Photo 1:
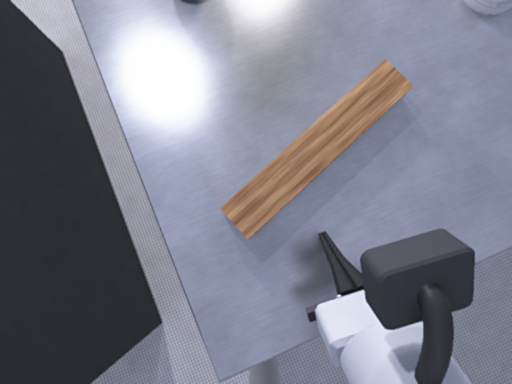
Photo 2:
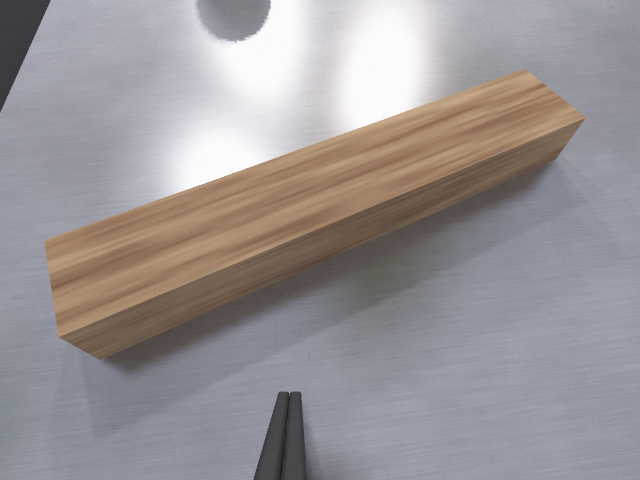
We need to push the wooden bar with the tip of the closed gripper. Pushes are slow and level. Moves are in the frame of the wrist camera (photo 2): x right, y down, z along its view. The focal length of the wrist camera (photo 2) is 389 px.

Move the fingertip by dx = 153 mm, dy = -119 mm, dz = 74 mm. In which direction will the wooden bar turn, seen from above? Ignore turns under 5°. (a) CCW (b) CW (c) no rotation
c

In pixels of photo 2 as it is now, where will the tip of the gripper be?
[581, 128]
